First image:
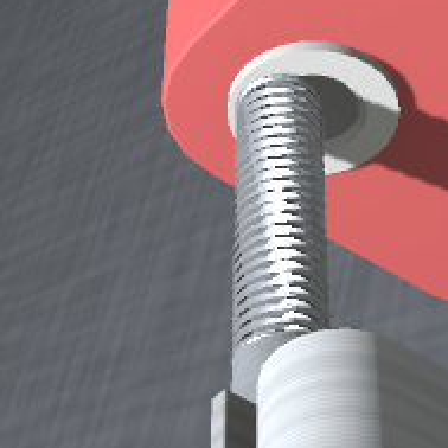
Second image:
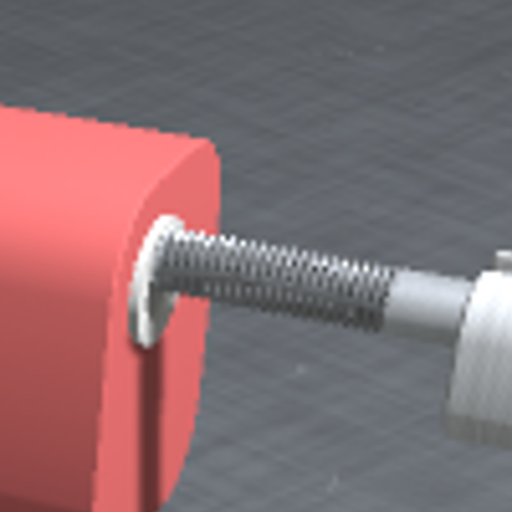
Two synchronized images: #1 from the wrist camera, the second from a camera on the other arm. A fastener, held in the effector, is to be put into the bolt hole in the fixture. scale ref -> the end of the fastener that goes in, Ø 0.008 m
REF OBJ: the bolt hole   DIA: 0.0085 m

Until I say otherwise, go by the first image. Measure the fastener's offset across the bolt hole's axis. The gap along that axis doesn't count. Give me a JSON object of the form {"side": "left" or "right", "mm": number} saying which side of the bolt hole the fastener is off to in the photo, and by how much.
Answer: {"side": "left", "mm": 3}

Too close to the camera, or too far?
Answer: Too close.
